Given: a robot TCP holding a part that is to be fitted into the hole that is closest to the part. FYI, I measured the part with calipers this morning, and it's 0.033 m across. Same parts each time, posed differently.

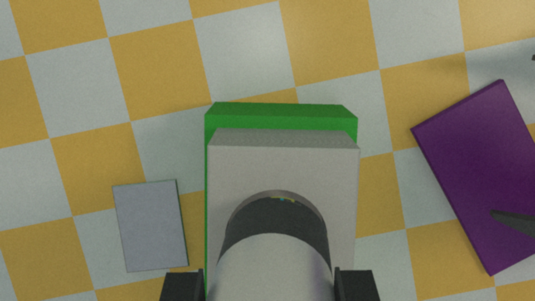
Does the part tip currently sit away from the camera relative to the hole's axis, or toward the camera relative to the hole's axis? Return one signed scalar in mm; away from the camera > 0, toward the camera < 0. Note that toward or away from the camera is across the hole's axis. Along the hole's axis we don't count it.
0

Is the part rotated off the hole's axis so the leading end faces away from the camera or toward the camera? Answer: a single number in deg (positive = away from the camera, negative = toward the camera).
-4.8
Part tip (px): [276, 244]

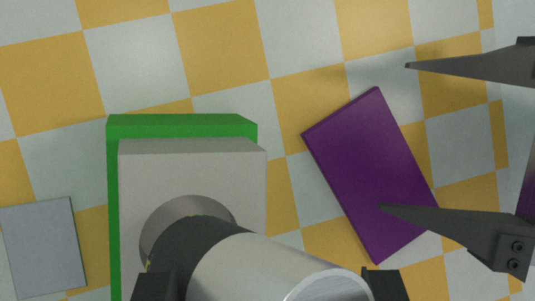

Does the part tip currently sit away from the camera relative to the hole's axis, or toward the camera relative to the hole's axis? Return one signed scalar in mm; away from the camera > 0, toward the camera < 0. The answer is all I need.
+3
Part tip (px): [194, 265]

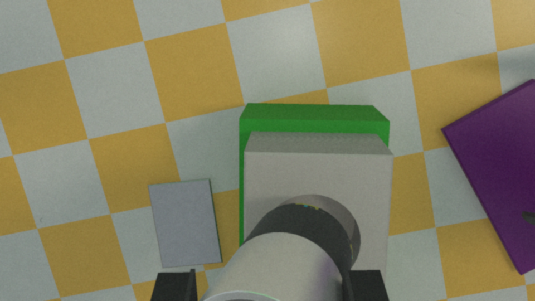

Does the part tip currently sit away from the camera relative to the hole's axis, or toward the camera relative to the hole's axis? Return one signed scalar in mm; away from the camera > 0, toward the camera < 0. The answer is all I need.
-1

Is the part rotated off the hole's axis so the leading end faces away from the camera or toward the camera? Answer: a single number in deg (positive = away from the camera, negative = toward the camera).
+2.0
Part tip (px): [300, 252]

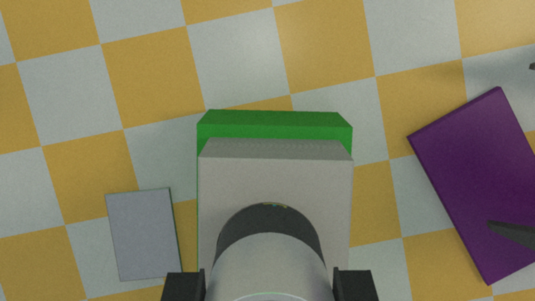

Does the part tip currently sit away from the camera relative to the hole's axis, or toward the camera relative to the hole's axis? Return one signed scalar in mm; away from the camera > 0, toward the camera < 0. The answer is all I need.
0

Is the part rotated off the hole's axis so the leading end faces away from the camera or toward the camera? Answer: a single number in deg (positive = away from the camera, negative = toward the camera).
0.0
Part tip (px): [268, 251]

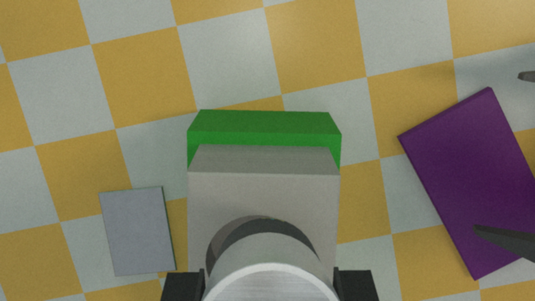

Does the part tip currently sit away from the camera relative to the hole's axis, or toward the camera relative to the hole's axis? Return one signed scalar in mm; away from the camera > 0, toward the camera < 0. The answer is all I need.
0

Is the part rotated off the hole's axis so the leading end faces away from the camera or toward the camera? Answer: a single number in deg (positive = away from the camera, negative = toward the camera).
+13.7
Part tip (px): [266, 268]

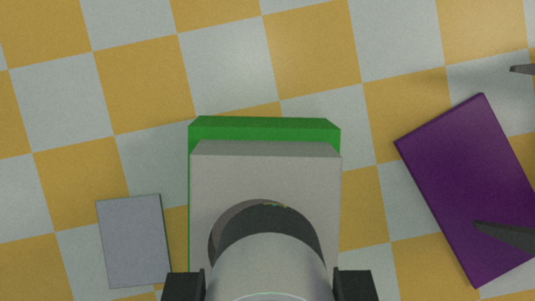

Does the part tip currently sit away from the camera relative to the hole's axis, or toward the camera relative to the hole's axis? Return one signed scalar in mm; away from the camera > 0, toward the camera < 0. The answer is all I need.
0

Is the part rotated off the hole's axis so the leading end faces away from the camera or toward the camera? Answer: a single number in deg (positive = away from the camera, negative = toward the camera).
-2.4
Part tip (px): [268, 251]

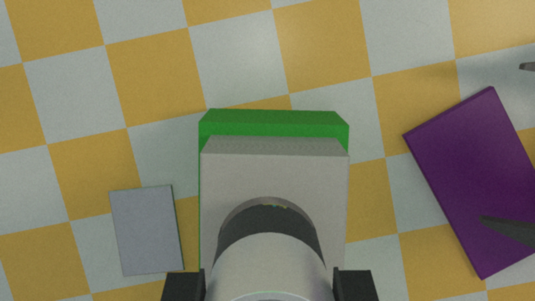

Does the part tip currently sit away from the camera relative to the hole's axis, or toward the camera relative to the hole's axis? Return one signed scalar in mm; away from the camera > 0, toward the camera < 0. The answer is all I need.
0

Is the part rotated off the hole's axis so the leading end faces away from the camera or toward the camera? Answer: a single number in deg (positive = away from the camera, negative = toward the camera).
+0.3
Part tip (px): [268, 252]

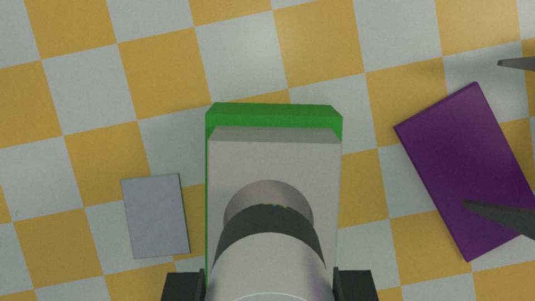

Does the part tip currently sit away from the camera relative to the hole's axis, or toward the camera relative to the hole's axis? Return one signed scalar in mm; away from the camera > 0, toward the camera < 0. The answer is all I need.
0

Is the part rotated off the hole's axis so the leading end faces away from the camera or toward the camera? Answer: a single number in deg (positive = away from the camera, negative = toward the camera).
0.0
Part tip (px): [268, 251]
